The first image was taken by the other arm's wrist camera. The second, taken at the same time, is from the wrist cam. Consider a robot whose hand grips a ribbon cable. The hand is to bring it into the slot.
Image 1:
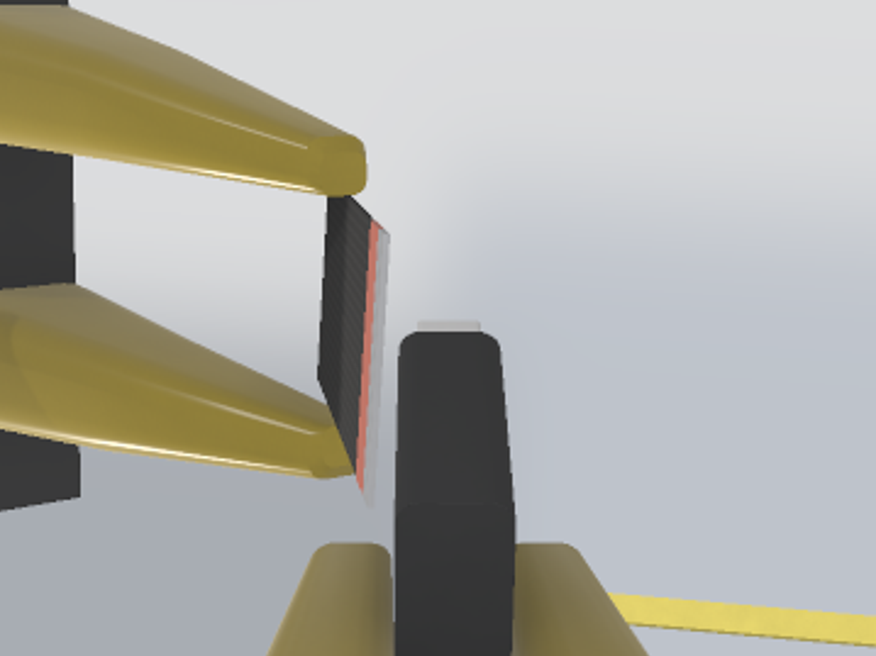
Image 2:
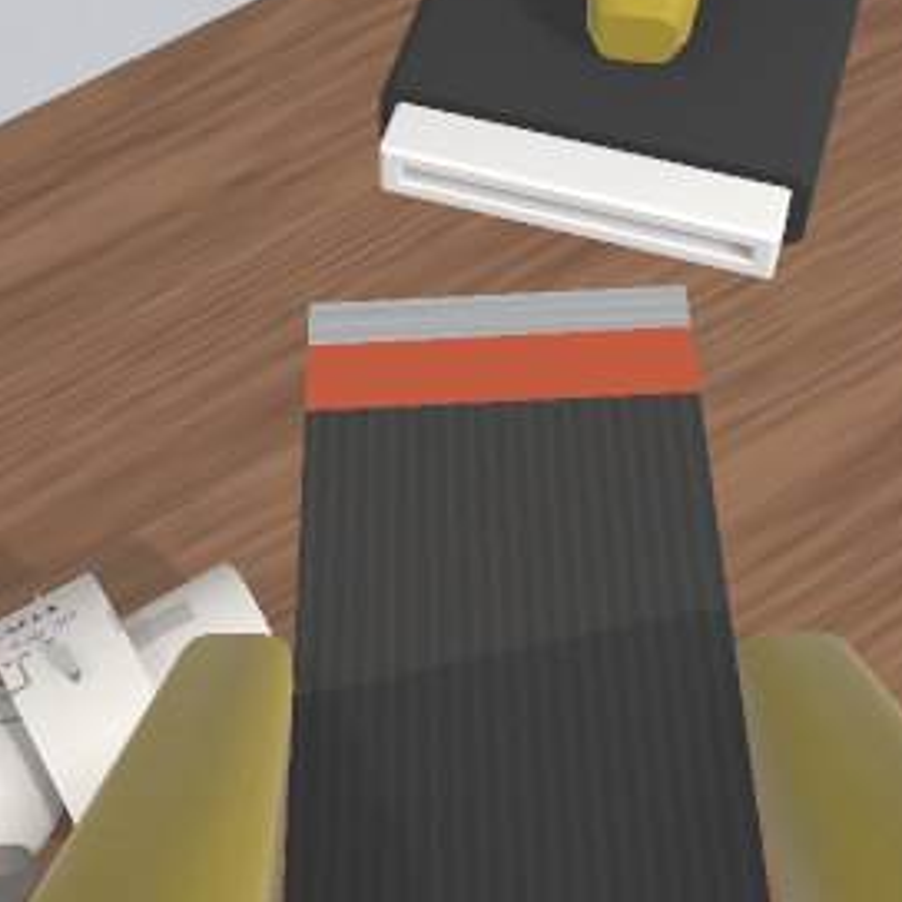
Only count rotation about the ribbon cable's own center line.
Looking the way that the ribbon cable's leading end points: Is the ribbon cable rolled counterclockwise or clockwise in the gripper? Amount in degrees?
4 degrees counterclockwise

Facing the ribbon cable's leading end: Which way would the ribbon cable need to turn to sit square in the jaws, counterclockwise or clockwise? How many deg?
4 degrees counterclockwise

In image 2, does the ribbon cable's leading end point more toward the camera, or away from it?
Away

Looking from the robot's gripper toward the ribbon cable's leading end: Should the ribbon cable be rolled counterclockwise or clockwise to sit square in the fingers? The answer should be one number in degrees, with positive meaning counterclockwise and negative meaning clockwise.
-4
